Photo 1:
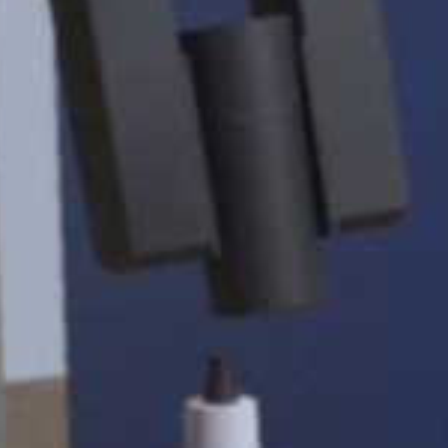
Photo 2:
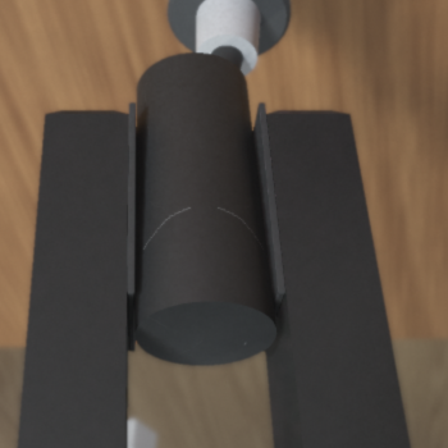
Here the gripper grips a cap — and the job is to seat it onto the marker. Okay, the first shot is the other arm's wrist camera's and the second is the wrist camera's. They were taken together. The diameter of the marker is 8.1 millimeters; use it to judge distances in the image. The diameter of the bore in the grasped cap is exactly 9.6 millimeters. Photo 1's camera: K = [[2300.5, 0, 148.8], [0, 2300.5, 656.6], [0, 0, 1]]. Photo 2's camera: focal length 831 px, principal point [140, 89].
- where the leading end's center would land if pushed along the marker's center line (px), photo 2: [194, 58]
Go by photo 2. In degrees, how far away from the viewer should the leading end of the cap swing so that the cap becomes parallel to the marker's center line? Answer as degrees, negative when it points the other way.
+4
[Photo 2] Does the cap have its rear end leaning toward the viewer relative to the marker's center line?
no
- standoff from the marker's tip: 5.1 mm
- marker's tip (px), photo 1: [219, 353]
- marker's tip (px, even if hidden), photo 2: [225, 87]
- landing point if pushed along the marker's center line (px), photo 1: [267, 357]
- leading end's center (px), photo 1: [266, 307]
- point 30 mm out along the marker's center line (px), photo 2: [215, 313]
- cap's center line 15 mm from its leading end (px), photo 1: [247, 160]
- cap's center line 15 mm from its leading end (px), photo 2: [198, 204]
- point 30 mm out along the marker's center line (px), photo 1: [215, 58]
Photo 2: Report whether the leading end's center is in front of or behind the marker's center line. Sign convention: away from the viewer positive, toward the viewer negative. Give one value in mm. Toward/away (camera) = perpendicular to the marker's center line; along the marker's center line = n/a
-4.1
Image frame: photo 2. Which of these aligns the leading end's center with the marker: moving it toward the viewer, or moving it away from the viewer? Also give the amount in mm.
4.1 mm away
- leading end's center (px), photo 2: [191, 89]
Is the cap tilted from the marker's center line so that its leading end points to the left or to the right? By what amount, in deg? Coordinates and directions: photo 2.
6° left
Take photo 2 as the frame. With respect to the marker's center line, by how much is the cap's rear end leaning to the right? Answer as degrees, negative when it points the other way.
+6
